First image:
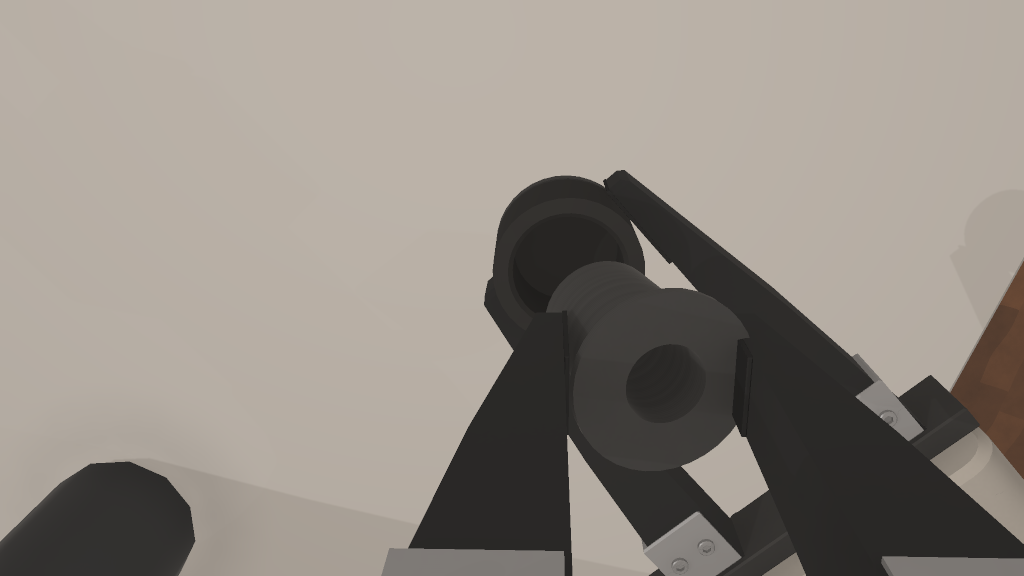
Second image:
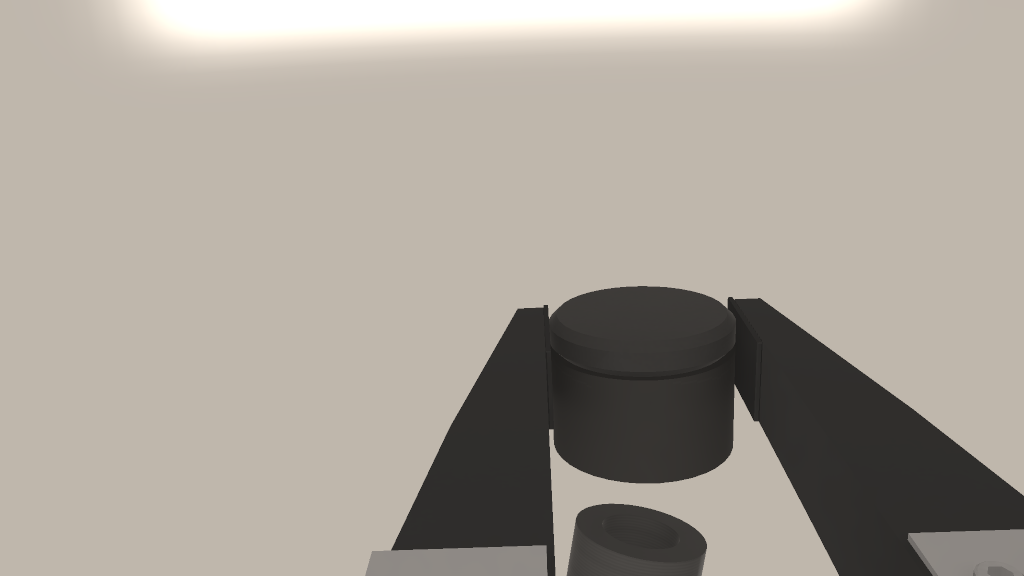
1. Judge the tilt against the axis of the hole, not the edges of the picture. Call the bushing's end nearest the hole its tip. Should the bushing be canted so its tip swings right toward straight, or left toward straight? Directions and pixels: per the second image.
Left

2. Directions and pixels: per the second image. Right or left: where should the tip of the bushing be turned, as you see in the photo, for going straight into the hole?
left

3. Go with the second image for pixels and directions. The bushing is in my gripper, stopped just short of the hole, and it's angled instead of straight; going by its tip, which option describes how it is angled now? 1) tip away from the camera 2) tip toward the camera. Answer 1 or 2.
1

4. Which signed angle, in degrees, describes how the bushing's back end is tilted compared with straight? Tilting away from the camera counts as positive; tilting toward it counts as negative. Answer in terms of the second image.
-10°

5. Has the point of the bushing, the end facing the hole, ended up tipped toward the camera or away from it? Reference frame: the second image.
Away from it

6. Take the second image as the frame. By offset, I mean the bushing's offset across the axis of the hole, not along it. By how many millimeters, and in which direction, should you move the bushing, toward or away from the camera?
7.6 mm away from the camera

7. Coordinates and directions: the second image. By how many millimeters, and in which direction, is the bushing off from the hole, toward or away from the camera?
7.6 mm toward the camera

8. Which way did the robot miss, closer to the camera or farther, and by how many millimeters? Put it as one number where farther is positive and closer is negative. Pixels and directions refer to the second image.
-7.6 mm
